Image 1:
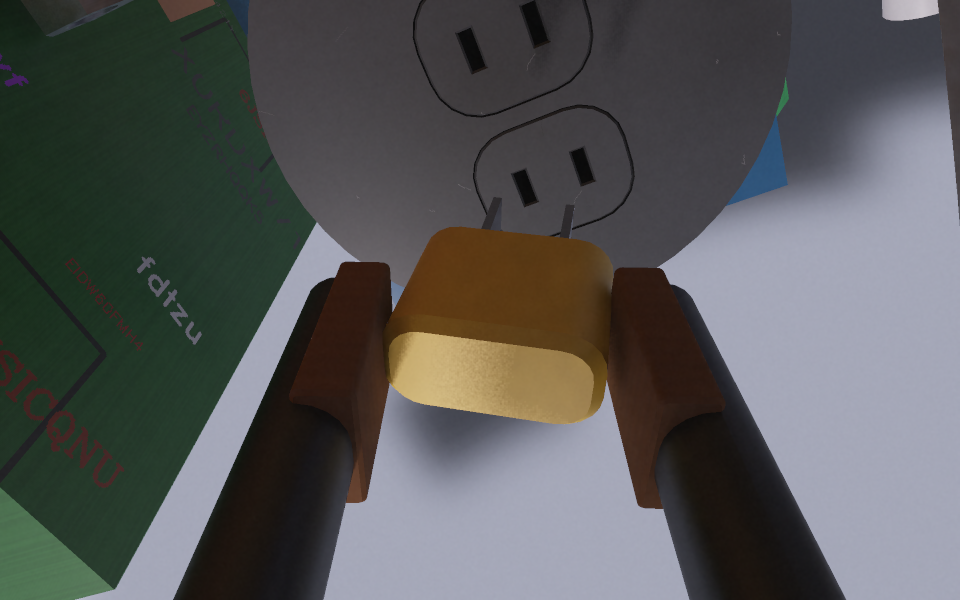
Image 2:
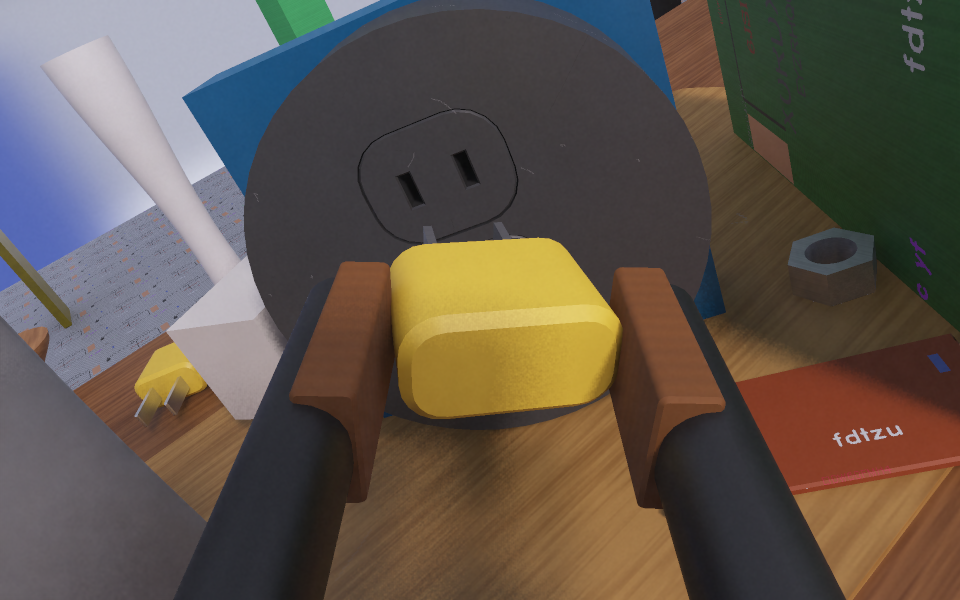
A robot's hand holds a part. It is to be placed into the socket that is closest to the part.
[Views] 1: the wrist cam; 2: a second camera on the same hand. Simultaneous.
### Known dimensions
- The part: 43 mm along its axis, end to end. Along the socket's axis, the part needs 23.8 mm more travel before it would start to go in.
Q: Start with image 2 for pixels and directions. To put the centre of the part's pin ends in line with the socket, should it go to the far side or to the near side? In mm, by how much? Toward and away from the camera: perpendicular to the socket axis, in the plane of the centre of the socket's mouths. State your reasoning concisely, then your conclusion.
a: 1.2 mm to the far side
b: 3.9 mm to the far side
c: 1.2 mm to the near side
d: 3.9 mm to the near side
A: Image 2: tip at x=462, y=239, socket at x=437, y=180
Image 1: tip at x=533, y=216, socket at x=553, y=177
Let g be the gap along the axis, d the offset away from image 2's camera, and s the offset to the right in image 2
s ≈ 6.1 mm
In image 2 it looks 9.6 mm out along the axis: 0.37 g + 0.93 d - 0.05 s = 9.6
In image 1 it looks 5.6 mm out along the axis: 0.37 g - 0.85 d - 0.37 s = 5.6
Solving: g = 23.9 mm, d = 1.2 mm
=> c
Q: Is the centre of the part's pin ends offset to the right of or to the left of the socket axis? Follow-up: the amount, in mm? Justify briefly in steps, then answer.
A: Tip at x=462, y=239, socket at x=437, y=180
Gap along the axis ≈ 23.8 mm
Pushed straight in, it lands at x=465, y=189
Its miss has a component of 28.8 px right
Scale that way ≈ 4.74 px/mm
Offset = 28.8 / 4.74 = 6.1 mm
=> right, 6.1 mm
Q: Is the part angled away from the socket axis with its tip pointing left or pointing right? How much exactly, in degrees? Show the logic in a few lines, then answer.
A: Tip at x=462, y=239
30 mm back along its center line: x=495, y=319
If it were straight, that would be at x=455, y=334
The difference has a component of 36.8 px right
At about 7.04 px/mm, that's 36.8 / 7.04 = 5.2 mm
Its back end leans asin(5.2 / 30) = 10° that way, so its tip points left
=> left, 10 deg
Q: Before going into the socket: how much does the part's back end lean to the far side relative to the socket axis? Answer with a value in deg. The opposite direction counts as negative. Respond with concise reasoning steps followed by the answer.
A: Tip at x=462, y=239
30 mm back along its center line: x=495, y=319
If it were straight, that would be at x=455, y=334
The difference has a component of 16.9 px to the near side
At about 5.87 px/mm, that's 16.9 / 5.87 = 2.9 mm
Its back end leans asin(2.9 / 30) = 6° that way, so its tip points to the far side
=> -6
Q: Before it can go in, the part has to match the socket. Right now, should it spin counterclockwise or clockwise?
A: counterclockwise
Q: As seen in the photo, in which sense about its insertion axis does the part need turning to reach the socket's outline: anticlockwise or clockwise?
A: anticlockwise
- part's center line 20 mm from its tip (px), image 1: x=516, y=278
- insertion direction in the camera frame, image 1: [0.01, -0.53, 0.85]
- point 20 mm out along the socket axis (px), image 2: x=431, y=220
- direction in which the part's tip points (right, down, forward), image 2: [-0.18, -0.45, 0.87]
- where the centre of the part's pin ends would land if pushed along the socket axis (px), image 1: x=526, y=168
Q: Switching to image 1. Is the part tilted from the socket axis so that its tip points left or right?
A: right
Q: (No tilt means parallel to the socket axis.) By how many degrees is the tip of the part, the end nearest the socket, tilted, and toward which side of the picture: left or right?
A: 11° to the right
